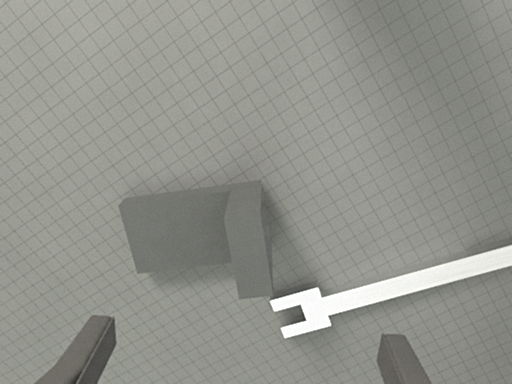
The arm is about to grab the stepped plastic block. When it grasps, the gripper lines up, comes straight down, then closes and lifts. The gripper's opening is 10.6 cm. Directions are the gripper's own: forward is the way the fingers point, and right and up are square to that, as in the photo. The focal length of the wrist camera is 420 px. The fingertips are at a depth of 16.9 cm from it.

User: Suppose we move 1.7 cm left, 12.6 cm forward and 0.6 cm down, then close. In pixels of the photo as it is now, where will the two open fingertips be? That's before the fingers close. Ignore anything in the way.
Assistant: [153, 215] and [307, 224]

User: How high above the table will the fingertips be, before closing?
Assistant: 3.1 cm

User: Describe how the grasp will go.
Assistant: It's held firmly, and lifts cleanly.

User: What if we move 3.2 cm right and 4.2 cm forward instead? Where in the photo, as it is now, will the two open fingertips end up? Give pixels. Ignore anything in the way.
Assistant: [208, 279] and [422, 292]

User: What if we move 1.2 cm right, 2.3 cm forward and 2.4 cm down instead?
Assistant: [160, 341] and [383, 355]

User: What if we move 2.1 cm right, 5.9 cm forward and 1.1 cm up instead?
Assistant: [193, 241] and [394, 254]
